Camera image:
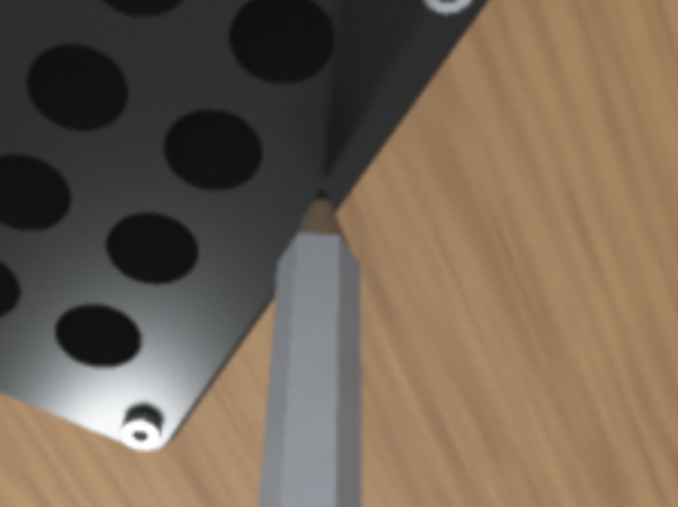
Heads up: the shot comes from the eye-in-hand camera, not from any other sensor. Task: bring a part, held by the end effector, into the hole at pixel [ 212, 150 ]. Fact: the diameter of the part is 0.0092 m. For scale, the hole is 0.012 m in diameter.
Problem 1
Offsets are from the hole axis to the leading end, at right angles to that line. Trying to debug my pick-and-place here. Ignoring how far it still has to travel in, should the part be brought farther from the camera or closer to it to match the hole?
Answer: Closer
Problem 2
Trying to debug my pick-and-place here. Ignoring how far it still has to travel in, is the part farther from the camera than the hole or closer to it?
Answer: Farther
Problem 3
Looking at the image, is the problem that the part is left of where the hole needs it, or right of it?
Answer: It's right of it.
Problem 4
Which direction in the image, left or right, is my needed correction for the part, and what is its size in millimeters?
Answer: Left, 14 mm
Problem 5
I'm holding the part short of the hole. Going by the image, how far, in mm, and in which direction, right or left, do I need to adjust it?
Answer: 14 mm, left
